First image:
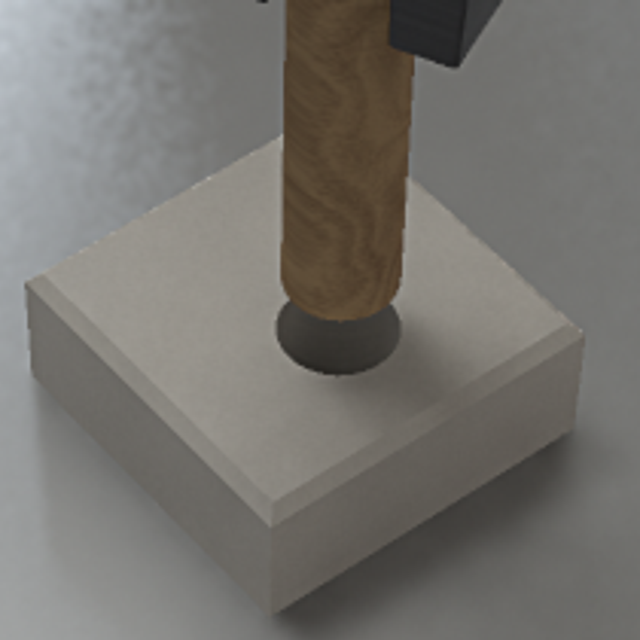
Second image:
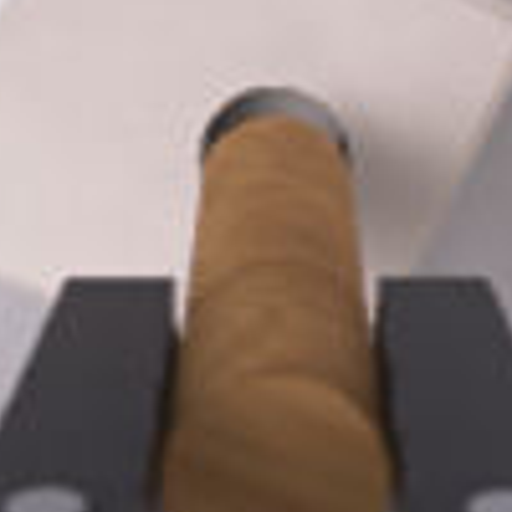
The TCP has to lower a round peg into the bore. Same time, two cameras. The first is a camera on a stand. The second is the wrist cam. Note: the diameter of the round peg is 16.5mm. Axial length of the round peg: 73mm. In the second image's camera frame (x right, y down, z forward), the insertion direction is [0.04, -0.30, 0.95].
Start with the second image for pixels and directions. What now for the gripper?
It's lined up and straight, so guide it straight in.
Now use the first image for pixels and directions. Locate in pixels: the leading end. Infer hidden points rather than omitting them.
[341, 275]
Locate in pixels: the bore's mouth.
[338, 328]
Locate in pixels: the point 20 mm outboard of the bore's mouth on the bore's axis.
[342, 223]
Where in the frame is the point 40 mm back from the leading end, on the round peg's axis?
[349, 49]
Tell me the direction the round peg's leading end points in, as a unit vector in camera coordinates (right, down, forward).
[0.02, 0.50, 0.87]
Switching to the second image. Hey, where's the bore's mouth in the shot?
[274, 159]
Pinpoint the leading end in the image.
[276, 188]
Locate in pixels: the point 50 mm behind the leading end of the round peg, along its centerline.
[276, 362]
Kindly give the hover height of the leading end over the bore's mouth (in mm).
11 mm
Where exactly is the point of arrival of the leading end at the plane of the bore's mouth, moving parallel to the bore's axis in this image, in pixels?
[276, 161]
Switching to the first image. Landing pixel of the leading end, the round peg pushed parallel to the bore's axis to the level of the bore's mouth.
[339, 329]
